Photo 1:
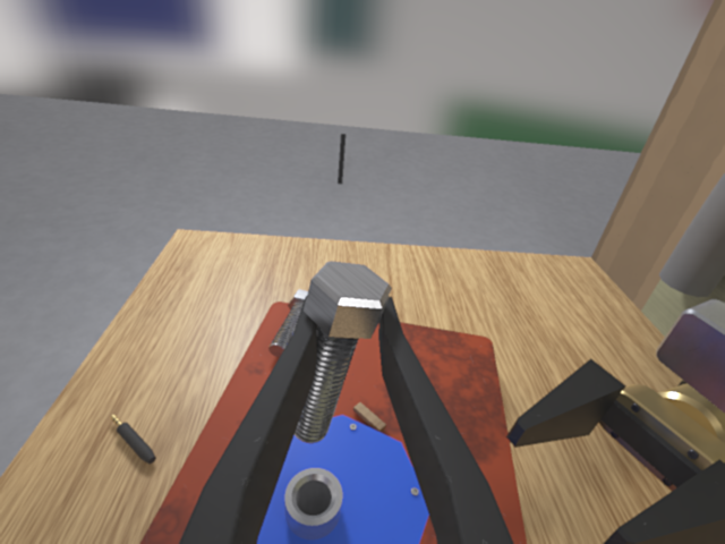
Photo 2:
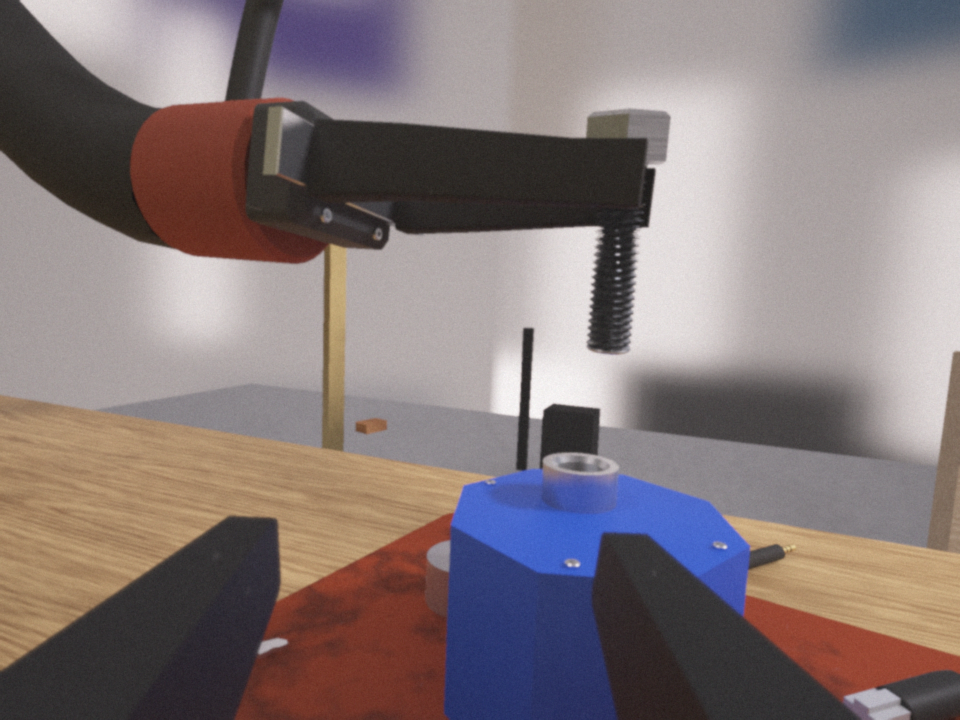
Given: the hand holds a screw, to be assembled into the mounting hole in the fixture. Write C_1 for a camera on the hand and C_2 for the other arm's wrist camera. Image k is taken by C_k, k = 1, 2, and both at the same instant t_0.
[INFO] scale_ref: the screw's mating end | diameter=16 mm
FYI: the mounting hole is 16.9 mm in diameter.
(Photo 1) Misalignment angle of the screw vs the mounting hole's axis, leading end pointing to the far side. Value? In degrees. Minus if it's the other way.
-2

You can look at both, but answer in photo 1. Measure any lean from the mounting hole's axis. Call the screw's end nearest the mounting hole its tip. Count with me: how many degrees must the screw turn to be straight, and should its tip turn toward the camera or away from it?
2 degrees, away from the camera.

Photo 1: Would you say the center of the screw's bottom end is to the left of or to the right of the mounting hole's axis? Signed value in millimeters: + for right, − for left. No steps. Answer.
-3.4

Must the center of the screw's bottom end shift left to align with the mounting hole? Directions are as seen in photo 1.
No

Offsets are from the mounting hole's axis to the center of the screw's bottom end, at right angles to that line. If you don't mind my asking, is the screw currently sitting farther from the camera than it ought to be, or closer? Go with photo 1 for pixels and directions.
farther

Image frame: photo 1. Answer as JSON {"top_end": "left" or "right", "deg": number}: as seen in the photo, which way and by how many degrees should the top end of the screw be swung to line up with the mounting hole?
{"top_end": "left", "deg": 9}

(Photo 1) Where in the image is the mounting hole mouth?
(314, 495)

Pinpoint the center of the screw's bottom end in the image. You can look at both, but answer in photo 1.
(309, 428)

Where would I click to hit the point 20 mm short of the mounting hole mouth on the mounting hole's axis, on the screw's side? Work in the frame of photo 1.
(315, 471)

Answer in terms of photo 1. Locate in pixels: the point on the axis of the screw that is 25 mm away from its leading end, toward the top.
(321, 388)

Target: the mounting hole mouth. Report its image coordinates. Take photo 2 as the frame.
(580, 463)

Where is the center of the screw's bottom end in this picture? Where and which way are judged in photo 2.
(607, 349)

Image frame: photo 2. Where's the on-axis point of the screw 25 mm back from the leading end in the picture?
(613, 279)

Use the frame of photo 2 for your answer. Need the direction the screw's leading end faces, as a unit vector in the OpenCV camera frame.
[-0.02, 0.96, 0.27]

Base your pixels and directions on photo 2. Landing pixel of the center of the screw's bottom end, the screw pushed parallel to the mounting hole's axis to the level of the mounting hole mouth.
(600, 463)

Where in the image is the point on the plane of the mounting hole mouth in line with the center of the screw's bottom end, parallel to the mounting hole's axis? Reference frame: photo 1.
(307, 481)
